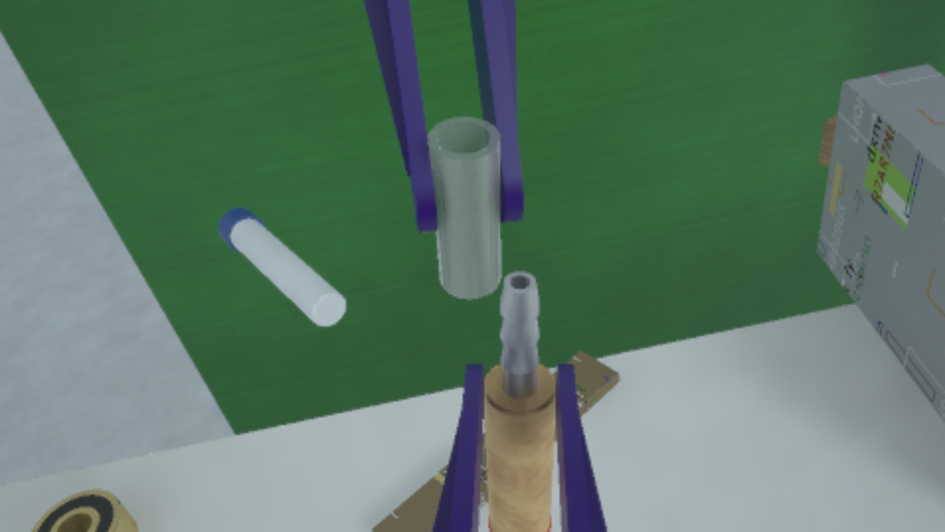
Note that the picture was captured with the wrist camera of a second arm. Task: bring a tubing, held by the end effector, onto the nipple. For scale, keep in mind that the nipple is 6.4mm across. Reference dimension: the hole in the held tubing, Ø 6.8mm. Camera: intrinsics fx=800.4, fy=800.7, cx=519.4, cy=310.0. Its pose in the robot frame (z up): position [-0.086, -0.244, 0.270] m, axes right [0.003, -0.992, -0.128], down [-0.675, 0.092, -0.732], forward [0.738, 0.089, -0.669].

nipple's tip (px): (519, 282)
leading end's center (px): (470, 278)
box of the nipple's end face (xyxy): [503, 271, 536, 293]
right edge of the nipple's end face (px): (536, 281)
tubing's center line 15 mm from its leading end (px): (467, 203)
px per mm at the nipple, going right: 6.5
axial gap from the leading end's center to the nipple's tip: 0.4 mm
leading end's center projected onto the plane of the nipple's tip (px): (470, 280)
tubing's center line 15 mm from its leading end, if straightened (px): (466, 198)
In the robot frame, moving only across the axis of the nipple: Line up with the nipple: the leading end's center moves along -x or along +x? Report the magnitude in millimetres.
0.3 mm -x
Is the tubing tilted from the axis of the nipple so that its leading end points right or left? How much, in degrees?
1° left
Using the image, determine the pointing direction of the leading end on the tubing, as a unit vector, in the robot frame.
[0.09, 0.14, -0.99]
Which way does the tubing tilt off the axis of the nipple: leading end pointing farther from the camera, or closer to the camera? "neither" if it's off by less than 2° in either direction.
farther
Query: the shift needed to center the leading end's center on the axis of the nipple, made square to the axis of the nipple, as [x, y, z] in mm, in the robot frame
[-0.3, -7.5, -1.0]
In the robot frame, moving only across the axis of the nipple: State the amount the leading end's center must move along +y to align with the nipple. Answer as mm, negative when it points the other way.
-7.5
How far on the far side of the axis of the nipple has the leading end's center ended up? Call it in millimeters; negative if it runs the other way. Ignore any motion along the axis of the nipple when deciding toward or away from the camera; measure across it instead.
0.7
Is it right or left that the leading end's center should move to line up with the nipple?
right
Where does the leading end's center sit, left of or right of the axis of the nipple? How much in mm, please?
7.6 mm left
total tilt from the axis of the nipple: 4°
